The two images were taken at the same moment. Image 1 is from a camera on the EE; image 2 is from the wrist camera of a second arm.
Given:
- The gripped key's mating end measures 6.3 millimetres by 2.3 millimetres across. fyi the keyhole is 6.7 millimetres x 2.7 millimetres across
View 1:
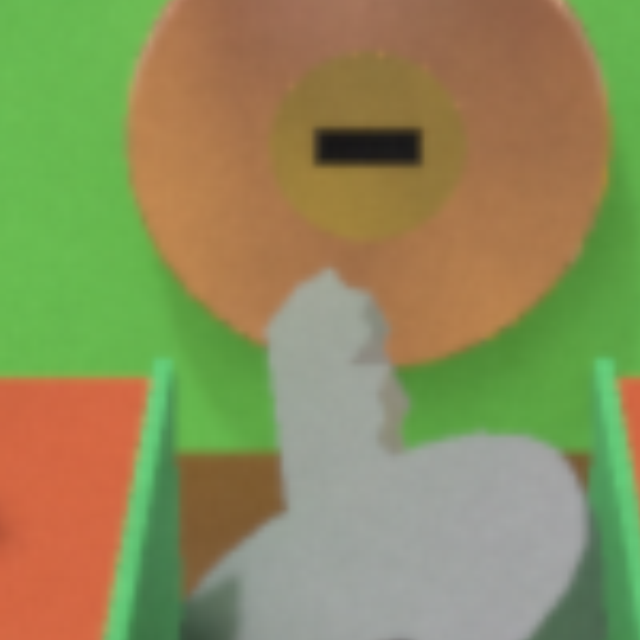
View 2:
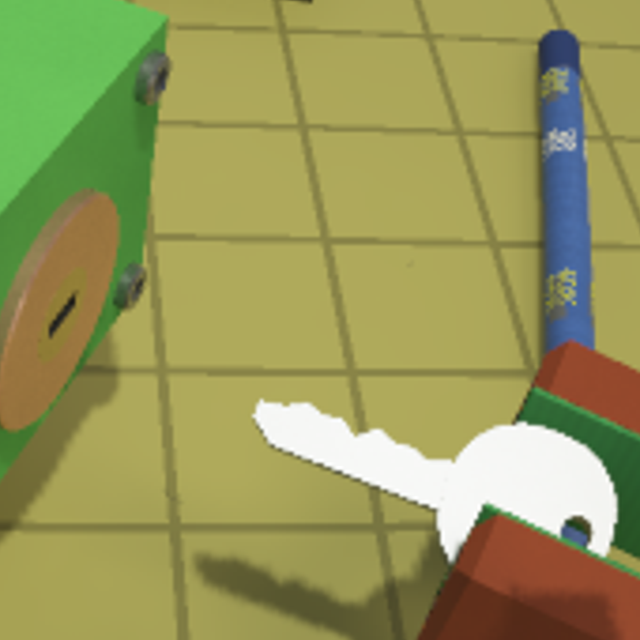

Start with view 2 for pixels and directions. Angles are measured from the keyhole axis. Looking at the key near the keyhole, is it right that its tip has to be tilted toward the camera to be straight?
No
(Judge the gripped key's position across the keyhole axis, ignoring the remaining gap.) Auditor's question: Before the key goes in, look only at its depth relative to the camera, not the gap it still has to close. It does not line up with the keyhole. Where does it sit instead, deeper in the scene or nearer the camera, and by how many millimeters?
Nearer the camera, 1 mm
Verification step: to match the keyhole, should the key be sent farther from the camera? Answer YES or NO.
YES
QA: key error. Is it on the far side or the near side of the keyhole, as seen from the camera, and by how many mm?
Near side, 1 mm
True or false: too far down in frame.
True
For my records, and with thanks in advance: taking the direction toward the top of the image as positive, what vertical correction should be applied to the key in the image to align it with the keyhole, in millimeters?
+2 mm
